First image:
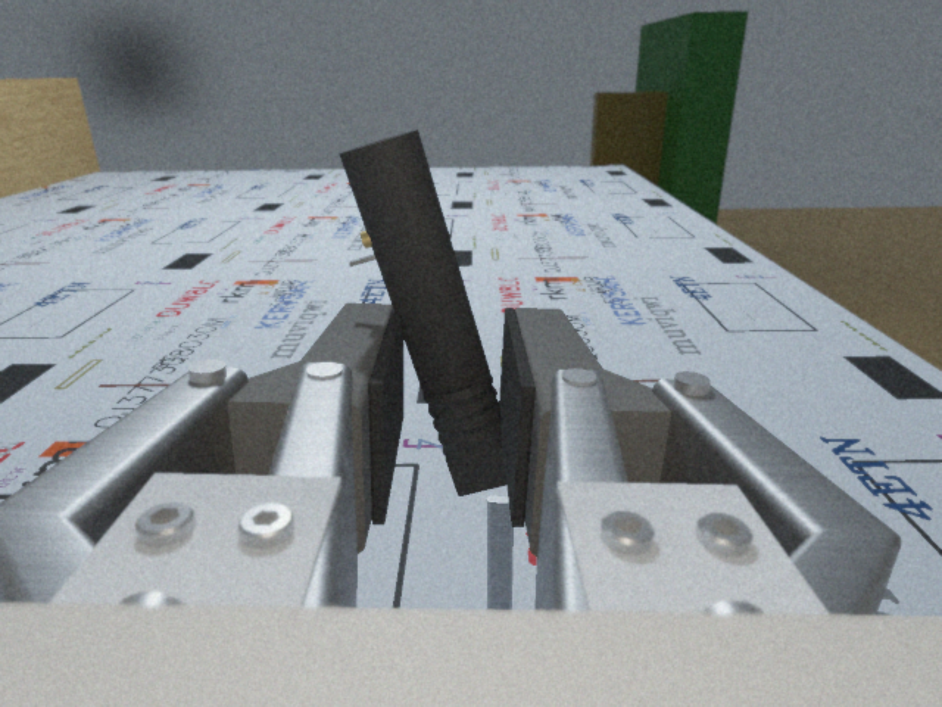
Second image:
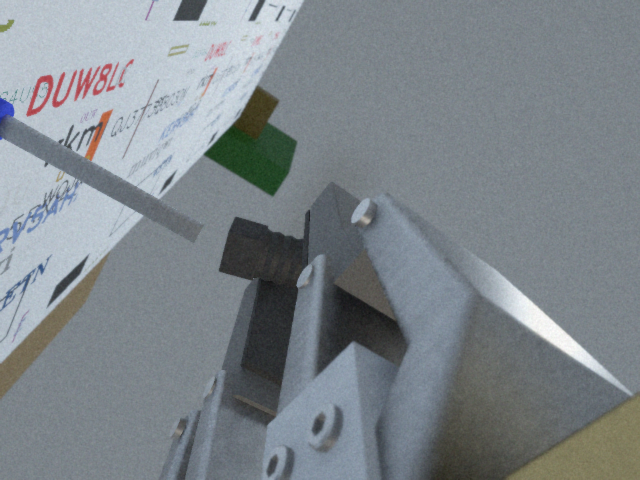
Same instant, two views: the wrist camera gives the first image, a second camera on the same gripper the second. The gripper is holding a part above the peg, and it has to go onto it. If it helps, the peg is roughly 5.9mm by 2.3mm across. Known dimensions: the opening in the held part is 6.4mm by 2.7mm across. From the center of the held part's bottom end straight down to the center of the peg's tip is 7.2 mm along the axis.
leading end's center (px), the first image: (487, 477)
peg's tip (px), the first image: (500, 499)
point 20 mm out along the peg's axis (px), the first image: (501, 418)
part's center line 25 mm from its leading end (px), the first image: (453, 372)
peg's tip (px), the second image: (199, 234)
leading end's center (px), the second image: (226, 243)
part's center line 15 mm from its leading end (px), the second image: (282, 259)
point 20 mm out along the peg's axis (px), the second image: (265, 270)
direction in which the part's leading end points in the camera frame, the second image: [-0.95, -0.28, -0.14]
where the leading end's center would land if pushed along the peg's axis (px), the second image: (201, 229)
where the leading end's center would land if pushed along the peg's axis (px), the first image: (487, 506)
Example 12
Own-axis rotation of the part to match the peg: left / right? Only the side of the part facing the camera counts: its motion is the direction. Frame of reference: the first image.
left
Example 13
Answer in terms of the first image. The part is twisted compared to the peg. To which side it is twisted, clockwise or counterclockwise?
Counterclockwise
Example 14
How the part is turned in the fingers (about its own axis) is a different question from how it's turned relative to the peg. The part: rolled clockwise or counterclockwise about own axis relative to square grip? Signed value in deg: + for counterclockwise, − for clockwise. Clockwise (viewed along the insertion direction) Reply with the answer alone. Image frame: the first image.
0
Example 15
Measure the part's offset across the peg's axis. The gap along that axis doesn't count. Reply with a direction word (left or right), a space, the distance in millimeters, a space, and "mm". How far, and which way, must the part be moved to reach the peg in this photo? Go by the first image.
right 2.8 mm
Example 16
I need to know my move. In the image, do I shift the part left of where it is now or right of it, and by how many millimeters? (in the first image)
Right of it, 2.8 mm
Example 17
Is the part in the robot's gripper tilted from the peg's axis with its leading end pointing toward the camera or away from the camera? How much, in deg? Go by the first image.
1 degree toward
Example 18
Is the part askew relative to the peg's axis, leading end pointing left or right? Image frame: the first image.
right
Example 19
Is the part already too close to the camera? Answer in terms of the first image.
Yes
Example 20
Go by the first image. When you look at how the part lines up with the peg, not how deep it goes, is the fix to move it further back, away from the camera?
Yes
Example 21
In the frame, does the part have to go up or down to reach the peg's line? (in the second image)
It has to go down in the frame.
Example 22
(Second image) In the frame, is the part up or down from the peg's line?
It's up from the line in the frame.
